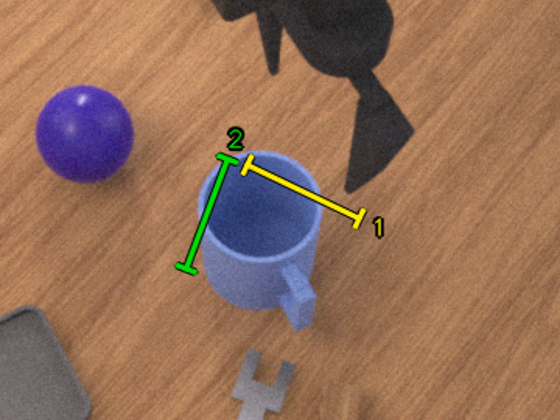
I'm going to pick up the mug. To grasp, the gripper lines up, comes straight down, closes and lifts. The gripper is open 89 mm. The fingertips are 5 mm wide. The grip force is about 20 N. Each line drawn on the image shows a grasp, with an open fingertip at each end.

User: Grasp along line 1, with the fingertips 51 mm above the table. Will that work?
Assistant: No
